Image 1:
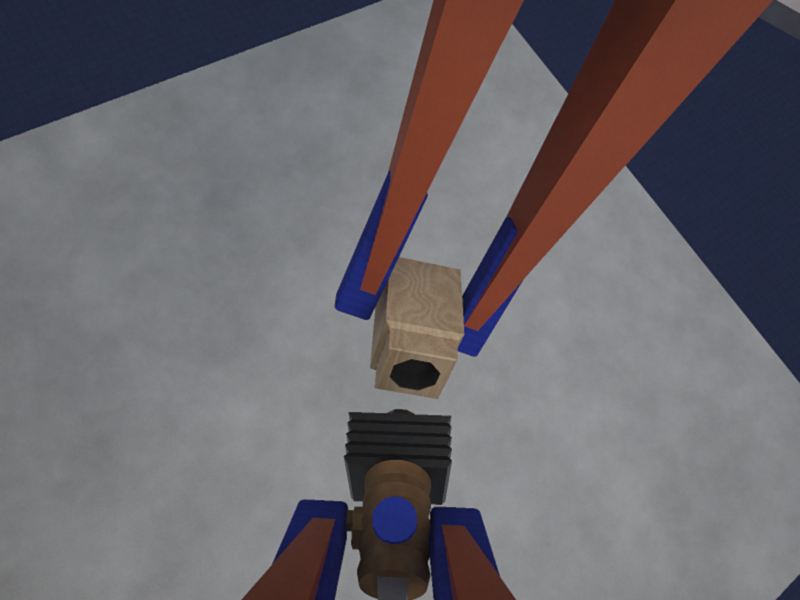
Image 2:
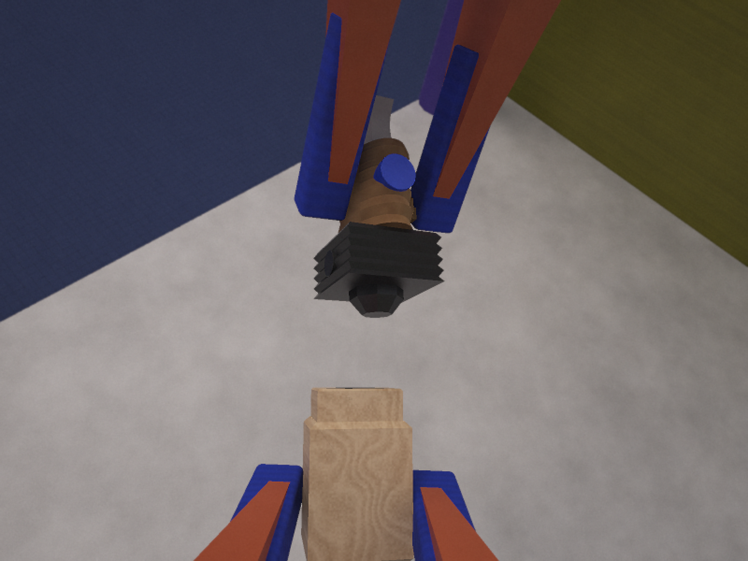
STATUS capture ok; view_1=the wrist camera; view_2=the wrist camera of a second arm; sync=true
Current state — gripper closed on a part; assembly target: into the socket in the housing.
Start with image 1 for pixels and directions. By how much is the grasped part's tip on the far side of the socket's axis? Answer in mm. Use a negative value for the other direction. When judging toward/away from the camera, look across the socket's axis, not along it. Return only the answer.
-5
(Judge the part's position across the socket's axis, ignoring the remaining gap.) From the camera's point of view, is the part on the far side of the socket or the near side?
The near side
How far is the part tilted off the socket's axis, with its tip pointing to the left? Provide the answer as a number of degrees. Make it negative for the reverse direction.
0
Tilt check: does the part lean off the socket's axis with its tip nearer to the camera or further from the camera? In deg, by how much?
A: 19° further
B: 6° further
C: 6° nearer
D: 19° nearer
C
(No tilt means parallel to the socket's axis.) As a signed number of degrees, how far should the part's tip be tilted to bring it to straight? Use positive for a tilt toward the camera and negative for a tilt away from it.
-6°
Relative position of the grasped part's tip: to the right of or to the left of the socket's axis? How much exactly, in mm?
left, 3 mm
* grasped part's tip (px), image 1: (400, 415)
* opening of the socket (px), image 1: (414, 375)
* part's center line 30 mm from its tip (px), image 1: (394, 550)
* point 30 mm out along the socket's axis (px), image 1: (412, 483)
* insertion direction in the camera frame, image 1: [0.03, -0.71, 0.70]
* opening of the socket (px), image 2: (354, 388)
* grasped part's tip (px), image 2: (377, 314)
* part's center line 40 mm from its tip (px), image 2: (371, 151)
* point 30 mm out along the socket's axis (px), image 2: (355, 256)
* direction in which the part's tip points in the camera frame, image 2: [0.03, 0.96, -0.27]
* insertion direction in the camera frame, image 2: [0.00, 0.98, -0.18]
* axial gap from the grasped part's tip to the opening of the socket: 16 mm
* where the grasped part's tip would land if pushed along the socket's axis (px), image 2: (377, 388)
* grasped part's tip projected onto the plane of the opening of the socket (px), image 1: (402, 362)
